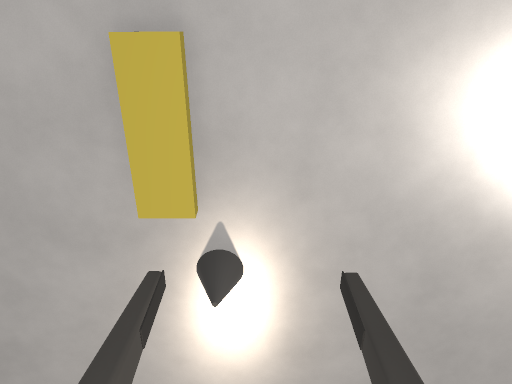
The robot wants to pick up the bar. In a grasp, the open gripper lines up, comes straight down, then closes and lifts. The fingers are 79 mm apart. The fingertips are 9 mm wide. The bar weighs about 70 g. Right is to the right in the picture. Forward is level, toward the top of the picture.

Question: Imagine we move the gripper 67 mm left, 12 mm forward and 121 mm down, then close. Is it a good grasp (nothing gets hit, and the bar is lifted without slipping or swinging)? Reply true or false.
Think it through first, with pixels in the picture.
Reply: Open fingertips: [110, 161] and [216, 162]
Their height above the table: 5 mm
Way in: clear.
The fingers overlap it by 8 mm from their tips.
Width at the pads: 43 mm
Once gripped, the pads press on it head-on.
Weight: about 70 g
Center of mass: [159, 132], 22 mm horizontally from the middle of where it's gripped
The pads can hold that.
Answer: true
